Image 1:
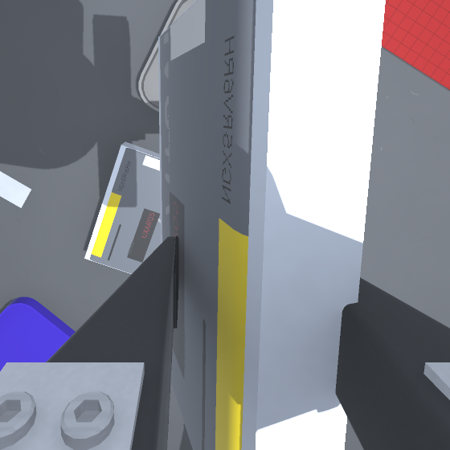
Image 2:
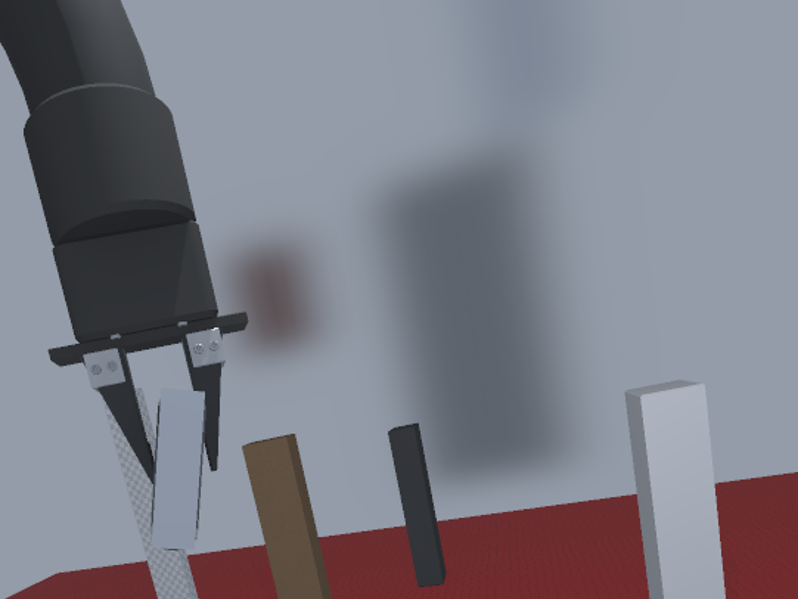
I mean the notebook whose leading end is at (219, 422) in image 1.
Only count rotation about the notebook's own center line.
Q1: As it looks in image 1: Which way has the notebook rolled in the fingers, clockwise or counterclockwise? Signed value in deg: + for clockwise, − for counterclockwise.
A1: -17

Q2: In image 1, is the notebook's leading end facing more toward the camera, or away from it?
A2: Away
